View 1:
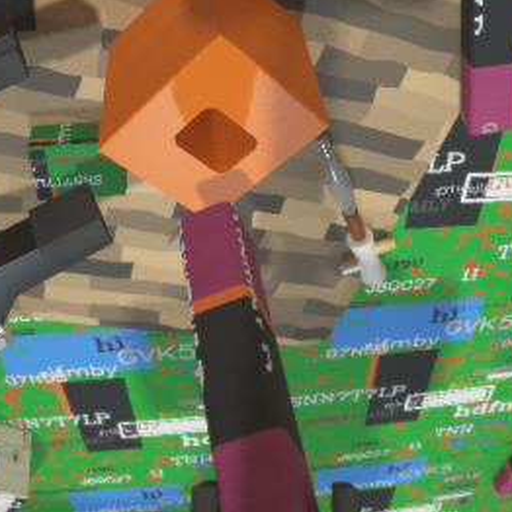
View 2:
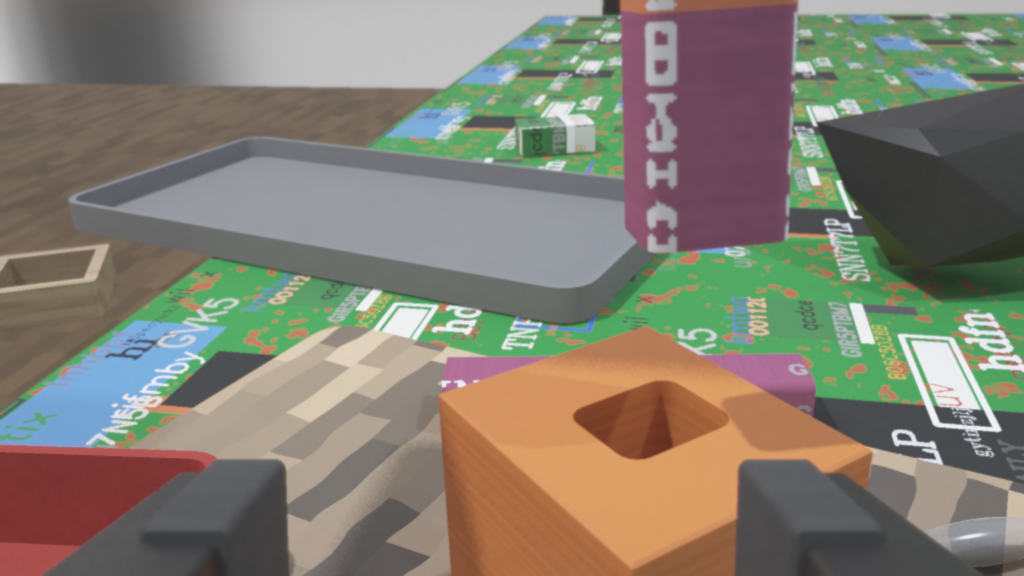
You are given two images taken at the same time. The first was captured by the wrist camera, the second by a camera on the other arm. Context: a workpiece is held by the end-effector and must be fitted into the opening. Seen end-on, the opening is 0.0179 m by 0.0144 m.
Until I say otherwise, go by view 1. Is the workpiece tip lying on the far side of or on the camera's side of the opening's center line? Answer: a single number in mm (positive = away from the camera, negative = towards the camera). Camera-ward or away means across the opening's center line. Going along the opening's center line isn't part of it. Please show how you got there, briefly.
View 1: tip at (216, 234), opening at (216, 141)
View 2: tip at (703, 232), opening at (650, 417)
Let g be the gap along the axis, d the offset away from view 1's camera, and s the offset to the right in view 1
s ≈ -1.8 mm
In view 1 it looks 20.6 mm out along the axis: 0.61 g + 0.79 d + 0.01 s = 20.6
In view 2 it looks 21.8 mm out along the axis: 0.85 g - 0.01 d + 0.52 s = 21.8
Solving: g = 26.8 mm, d = 5.4 mm
Answer: +5.4

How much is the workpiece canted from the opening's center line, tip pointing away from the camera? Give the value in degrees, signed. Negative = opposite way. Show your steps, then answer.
Tip at (216, 234)
50 mm back along its center line: (252, 419)
If it were straight, that would be at (236, 428)
The difference has a component of 6.2 px towards the camera
At about 2.82 px/mm, that's 6.2 / 2.82 = 2.2 mm
Its back end leans asin(2.2 / 50) = 3° that way, so its tip points away from the camera
Answer: +3

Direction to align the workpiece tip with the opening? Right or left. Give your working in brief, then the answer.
Tip at (216, 234), opening at (216, 141)
Gap along the axis ≈ 26.8 mm
Pushed straight in, it lands at (210, 159)
Its miss has a component of 7.5 px left
Scale that way ≈ 4.06 px/mm
Offset = 7.5 / 4.06 = 1.8 mm
Answer: Right

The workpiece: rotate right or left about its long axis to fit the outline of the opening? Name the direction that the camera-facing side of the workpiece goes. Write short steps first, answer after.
Across its tip, its midline runs from (189, 244) to (244, 223)
Matched to the opening, that would run from (196, 251) to (237, 216)
So it's rolled about 25° right
Answer: Left

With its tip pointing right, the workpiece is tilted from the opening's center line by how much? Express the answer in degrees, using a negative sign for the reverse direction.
-4

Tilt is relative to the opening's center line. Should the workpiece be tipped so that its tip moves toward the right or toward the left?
Its tip should move toward the right.
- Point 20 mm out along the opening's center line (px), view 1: (221, 195)
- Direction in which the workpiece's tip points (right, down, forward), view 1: [-0.23, -0.72, 0.66]
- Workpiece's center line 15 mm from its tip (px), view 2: (704, 103)
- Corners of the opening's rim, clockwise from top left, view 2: (563, 413), (665, 376), (739, 420), (632, 465)
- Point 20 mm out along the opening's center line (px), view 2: (655, 277)
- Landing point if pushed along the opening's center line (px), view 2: (691, 427)

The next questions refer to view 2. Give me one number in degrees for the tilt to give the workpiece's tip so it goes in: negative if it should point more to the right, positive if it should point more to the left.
+3°

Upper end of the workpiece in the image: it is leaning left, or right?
left
